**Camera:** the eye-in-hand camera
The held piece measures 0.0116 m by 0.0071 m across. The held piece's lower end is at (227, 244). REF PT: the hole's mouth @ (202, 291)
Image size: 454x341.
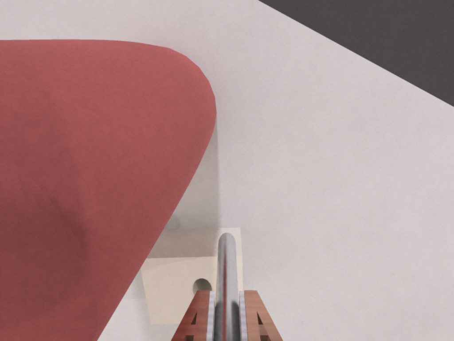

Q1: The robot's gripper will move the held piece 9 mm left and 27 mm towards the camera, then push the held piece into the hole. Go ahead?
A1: Not yet. That move goes the wrong way. Roll the held piece 2° counterclockwise, as seen from its back end. Shift the held piece 9 mm left and 27 mm away from the camera. Then push it straight in.
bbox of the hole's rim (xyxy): [192, 279, 212, 302]
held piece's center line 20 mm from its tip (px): (227, 282)
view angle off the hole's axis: 45°
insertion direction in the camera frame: [0.01, -0.36, 0.93]
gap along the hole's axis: 3 mm
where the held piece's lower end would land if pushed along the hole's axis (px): (227, 240)
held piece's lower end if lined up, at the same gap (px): (201, 295)
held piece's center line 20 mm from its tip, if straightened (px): (226, 282)
